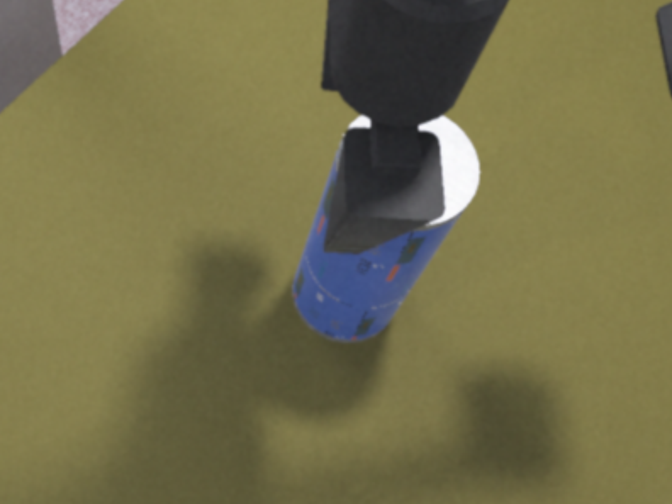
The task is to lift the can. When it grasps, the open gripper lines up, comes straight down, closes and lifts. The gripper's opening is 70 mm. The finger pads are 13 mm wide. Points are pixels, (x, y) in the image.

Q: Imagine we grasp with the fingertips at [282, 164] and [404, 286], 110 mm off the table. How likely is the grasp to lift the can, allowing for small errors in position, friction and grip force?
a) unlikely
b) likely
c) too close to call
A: a
